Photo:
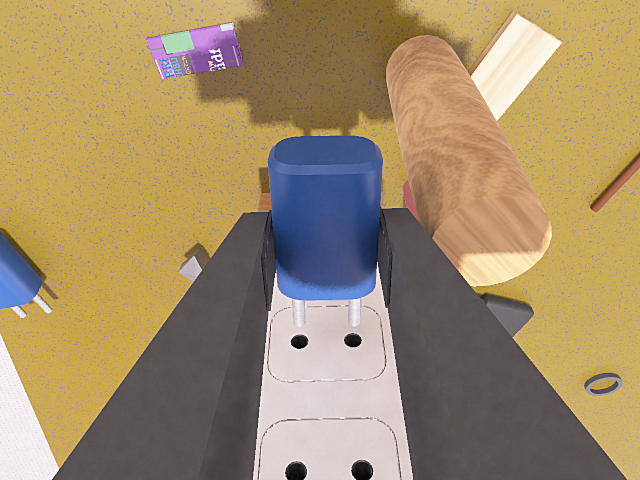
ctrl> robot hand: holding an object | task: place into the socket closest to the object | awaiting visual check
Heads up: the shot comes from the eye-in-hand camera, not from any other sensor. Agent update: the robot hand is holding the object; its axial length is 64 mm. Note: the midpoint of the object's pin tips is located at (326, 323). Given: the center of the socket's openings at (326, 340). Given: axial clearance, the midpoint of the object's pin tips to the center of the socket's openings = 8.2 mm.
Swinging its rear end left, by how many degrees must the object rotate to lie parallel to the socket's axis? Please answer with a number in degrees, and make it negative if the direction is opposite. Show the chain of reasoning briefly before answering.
Tip at (326, 323)
50 mm back along its center line: (325, 195)
If it were straight, that would be at (323, 210)
The difference has a component of 2.7 px right
At about 3.5 px/mm, that's 2.7 / 3.5 = 0.8 mm
Its rear end leans asin(0.8 / 50) = 1° that way, so its tip points left
Answer: +1

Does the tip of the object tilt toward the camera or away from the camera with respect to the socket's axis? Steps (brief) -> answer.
If it were straight, the object would be seen about 39° from end-on
It's seen about 47° from end-on
Its rear end leans 47 - 39 = 8° away from the camera, so its tip points toward the camera
Answer: toward

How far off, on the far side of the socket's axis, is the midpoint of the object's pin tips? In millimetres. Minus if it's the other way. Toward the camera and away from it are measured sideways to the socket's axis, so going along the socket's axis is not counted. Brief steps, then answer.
Tip at (326, 323), socket at (326, 340)
Gap along the axis ≈ 8.2 mm
Pushed straight in, it lands at (327, 338)
Its miss has a component of 2.9 px away from the camera
Scale that way ≈ 2.28 px/mm
Offset = 2.9 / 2.28 = 1.3 mm
Answer: +1.3

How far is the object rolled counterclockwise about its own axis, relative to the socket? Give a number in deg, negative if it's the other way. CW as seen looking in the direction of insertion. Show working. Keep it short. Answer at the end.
Across its tip, its midline runs from (293, 324) to (360, 323)
Matched to the socket, that would run from (293, 324) to (360, 323)
So it's rolled about 0°
Answer: 0

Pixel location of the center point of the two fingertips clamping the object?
(325, 232)

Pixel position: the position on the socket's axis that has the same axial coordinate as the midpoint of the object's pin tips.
(325, 326)
